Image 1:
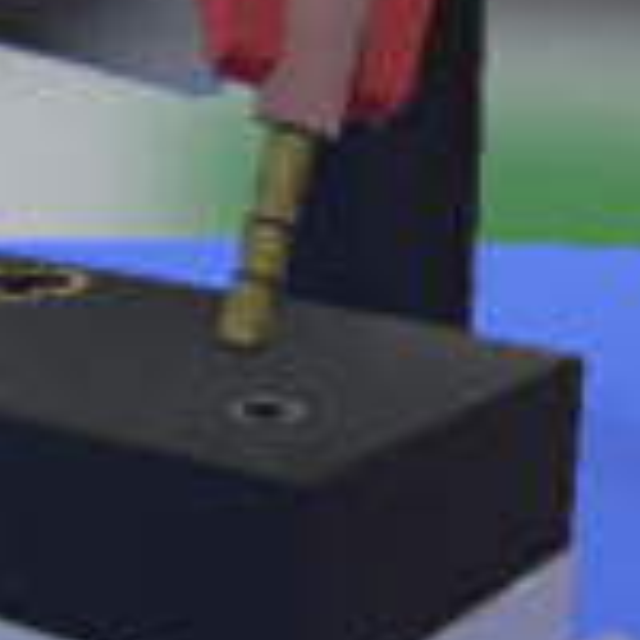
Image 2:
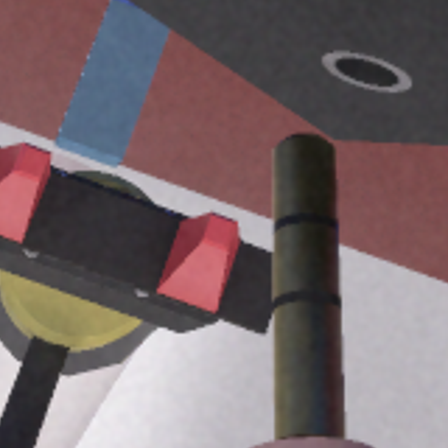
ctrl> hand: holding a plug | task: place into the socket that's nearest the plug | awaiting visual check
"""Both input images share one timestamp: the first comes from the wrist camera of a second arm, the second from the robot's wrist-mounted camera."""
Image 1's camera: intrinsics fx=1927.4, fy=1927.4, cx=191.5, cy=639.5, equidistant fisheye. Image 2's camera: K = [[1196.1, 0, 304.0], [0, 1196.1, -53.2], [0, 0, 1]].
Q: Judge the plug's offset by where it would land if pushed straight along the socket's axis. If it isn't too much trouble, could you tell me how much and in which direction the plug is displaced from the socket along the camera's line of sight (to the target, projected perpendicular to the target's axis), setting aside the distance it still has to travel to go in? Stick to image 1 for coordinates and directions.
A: 1.9 mm toward the camera
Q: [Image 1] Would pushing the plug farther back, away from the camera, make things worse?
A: No
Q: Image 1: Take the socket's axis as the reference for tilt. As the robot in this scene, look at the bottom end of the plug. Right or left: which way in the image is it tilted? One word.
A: left
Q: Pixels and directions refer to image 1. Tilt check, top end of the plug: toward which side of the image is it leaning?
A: Right
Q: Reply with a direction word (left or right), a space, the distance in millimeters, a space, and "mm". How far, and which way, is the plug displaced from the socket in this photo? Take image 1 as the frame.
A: left 3.8 mm
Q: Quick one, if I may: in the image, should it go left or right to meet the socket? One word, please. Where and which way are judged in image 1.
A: right
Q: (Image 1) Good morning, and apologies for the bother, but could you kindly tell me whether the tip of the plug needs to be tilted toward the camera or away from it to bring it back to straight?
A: Away
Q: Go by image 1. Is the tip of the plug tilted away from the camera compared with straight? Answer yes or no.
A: no
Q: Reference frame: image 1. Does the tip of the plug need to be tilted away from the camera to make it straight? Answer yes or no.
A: yes
